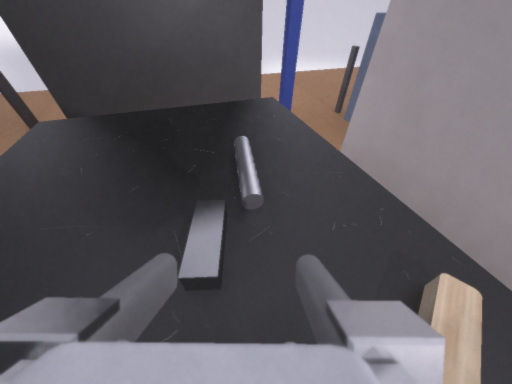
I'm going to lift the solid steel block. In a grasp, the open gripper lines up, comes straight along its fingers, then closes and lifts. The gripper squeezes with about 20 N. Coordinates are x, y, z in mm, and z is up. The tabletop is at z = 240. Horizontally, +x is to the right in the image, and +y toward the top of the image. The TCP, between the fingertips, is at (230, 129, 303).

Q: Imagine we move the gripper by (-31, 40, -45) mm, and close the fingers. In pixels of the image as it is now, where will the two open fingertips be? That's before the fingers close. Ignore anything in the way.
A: (168, 250) and (242, 251)

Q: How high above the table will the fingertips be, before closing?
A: 18 mm

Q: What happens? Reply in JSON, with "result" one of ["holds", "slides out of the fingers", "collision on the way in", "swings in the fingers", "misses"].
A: {"result": "holds"}

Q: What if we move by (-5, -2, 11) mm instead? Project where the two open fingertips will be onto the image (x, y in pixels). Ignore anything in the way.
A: (159, 267) and (288, 268)

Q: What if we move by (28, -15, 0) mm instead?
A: (228, 305) and (360, 306)

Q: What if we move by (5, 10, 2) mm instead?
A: (190, 254) and (301, 255)

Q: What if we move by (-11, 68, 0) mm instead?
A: (189, 186) and (268, 187)

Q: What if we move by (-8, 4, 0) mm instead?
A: (165, 265) and (279, 266)

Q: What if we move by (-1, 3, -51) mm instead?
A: (196, 302) and (283, 303)

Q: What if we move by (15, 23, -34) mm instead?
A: (220, 264) and (304, 265)

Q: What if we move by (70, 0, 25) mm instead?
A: (323, 247) and (464, 248)
